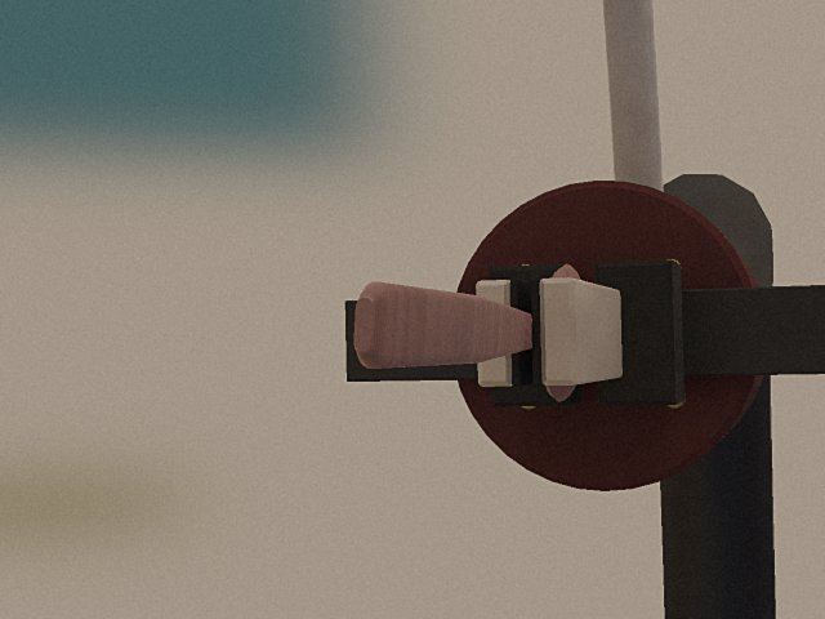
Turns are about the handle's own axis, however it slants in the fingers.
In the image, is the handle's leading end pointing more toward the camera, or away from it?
Toward
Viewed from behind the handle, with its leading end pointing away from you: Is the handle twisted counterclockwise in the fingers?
Yes
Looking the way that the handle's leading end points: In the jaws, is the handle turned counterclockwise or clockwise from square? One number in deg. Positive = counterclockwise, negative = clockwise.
5
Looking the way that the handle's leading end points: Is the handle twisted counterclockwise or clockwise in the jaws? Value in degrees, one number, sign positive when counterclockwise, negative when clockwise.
5
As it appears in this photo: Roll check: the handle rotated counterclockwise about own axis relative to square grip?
No
